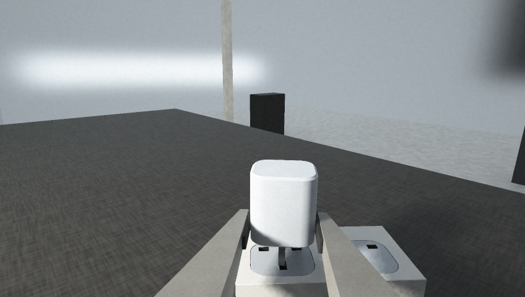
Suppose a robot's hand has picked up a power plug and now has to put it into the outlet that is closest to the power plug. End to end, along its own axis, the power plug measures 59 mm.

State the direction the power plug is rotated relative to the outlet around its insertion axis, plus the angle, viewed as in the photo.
clockwise, 7°
